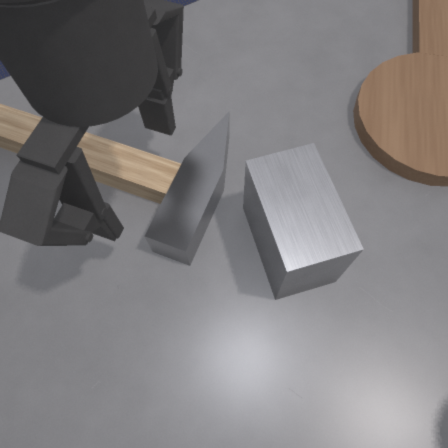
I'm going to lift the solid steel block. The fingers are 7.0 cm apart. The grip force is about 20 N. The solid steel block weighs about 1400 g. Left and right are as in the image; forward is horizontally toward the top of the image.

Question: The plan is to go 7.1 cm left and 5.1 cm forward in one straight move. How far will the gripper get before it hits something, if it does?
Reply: All the way
